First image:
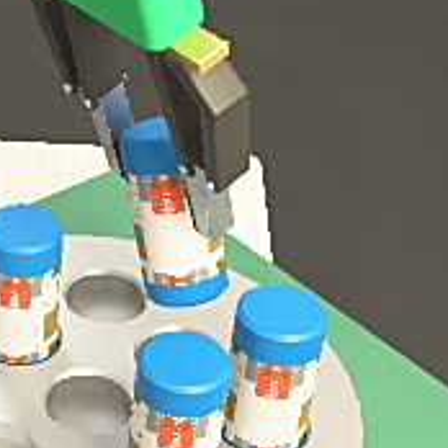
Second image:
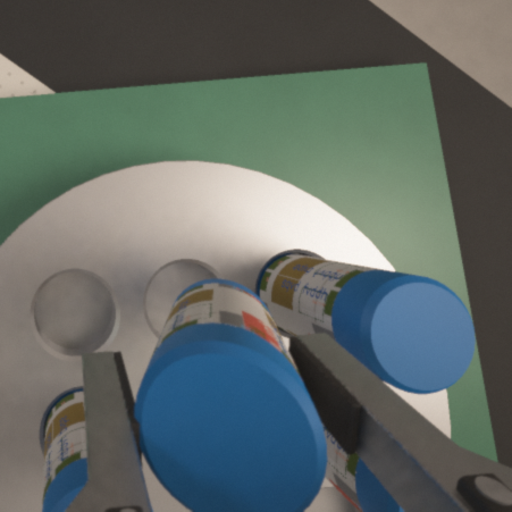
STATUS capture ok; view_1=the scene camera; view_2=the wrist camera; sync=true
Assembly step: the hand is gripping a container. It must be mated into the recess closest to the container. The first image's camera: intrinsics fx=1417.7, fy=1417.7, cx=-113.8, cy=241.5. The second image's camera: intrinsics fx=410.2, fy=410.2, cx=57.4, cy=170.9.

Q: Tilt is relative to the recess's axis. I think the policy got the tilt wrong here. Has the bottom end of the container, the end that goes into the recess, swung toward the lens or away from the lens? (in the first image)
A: toward

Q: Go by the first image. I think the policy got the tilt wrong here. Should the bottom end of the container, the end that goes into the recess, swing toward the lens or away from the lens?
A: away

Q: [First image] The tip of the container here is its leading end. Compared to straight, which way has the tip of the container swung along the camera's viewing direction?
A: Toward the camera

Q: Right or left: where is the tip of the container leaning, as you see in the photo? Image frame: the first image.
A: right

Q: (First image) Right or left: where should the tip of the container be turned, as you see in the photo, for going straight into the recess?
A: left
